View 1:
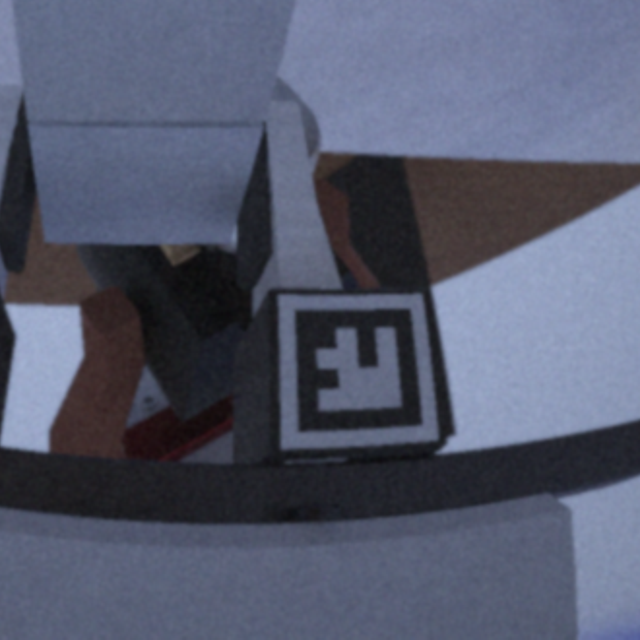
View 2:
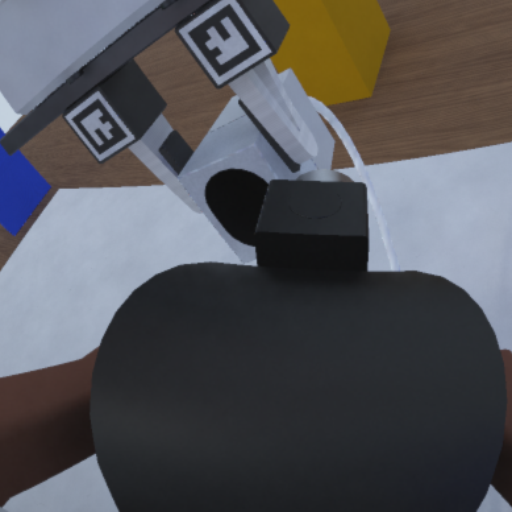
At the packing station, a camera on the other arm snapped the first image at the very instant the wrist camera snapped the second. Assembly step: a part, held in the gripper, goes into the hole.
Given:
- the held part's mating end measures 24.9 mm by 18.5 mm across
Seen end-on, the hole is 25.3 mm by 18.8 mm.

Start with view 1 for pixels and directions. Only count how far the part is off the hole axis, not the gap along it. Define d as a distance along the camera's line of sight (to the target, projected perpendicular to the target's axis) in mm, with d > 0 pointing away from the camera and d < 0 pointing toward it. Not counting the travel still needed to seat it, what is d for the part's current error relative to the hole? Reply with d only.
11
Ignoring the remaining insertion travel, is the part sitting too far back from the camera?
Yes.
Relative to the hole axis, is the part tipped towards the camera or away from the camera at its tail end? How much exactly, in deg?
1.1° away
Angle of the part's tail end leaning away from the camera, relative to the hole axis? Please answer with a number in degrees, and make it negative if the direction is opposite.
+1.1
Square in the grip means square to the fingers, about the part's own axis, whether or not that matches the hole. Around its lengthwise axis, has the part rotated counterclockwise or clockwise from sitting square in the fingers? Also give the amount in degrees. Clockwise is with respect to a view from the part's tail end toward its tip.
0.0°
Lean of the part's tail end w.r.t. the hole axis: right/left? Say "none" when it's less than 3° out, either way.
none
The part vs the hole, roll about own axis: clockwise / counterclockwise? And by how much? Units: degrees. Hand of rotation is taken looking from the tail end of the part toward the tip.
29.5° clockwise
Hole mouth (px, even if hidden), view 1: (136, 152)
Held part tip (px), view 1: (251, 113)
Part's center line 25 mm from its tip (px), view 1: (233, 199)
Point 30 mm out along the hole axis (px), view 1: (130, 250)
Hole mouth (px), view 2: (247, 210)
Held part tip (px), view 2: (324, 210)
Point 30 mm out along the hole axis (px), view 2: (215, 294)
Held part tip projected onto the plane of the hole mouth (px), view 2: (324, 209)
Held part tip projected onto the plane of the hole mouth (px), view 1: (252, 111)
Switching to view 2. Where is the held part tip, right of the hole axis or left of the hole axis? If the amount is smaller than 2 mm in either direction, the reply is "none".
Right
